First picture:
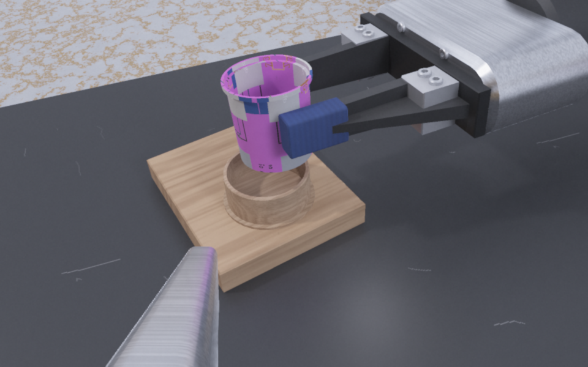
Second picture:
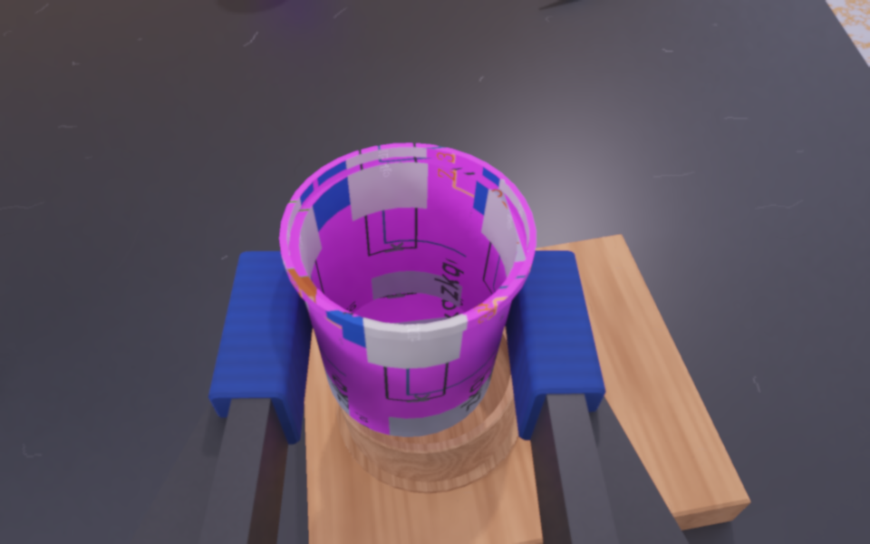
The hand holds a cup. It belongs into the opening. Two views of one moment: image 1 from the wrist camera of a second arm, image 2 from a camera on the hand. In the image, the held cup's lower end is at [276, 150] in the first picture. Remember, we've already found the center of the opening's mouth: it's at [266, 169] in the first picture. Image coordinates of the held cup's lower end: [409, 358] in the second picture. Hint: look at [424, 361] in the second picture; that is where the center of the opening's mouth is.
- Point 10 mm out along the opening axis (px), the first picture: [264, 152]
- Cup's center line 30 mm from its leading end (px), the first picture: [268, 92]
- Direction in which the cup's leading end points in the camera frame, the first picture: [0.09, 0.78, 0.62]
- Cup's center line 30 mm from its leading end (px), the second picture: [409, 260]
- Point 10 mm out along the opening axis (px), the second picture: [421, 336]
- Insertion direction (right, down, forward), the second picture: [0.06, 0.62, 0.78]
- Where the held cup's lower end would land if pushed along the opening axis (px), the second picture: [414, 384]
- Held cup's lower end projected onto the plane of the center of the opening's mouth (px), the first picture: [278, 168]
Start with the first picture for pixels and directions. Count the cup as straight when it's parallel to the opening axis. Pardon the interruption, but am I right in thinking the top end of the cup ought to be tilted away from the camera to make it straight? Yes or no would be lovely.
No
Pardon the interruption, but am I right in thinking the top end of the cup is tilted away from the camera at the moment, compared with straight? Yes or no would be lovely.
Yes
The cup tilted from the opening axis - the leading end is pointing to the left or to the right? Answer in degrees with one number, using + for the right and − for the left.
+2
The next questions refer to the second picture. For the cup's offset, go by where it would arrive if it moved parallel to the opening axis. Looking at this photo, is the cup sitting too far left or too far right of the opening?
It's sitting too far left.
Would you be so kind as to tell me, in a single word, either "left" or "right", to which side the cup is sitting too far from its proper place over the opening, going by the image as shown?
left
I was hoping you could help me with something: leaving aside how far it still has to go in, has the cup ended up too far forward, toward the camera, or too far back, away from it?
forward
